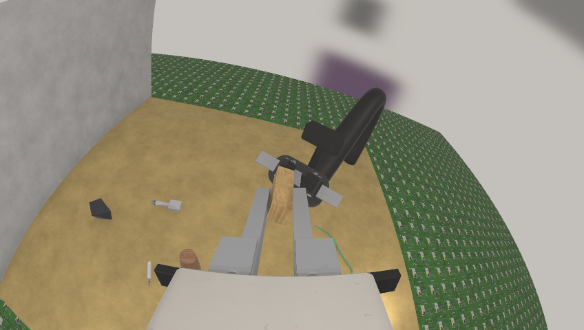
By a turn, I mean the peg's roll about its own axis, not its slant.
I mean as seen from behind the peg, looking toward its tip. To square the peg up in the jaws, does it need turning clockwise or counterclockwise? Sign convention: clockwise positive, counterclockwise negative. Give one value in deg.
-20
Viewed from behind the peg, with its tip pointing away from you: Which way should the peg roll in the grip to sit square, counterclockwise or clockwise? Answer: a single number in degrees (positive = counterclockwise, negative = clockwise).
+20
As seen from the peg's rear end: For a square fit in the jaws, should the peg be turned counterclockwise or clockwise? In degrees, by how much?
counterclockwise, 20 degrees
